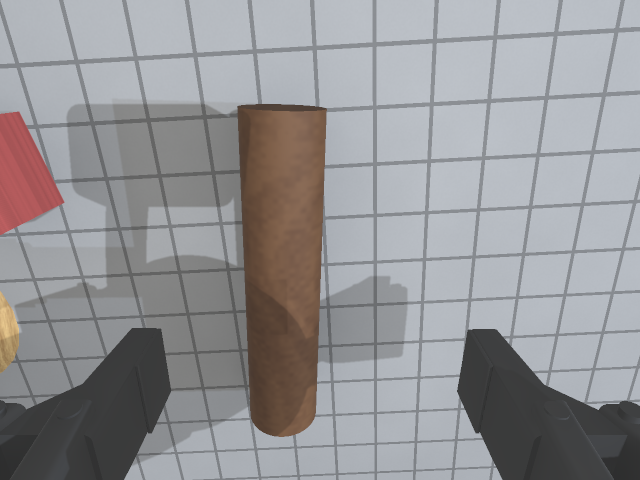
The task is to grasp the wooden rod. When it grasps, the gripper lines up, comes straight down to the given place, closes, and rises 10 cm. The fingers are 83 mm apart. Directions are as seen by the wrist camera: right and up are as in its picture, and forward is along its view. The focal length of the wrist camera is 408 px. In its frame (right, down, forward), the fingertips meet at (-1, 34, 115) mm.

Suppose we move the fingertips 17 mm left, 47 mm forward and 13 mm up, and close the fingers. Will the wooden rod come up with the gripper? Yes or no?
Yes
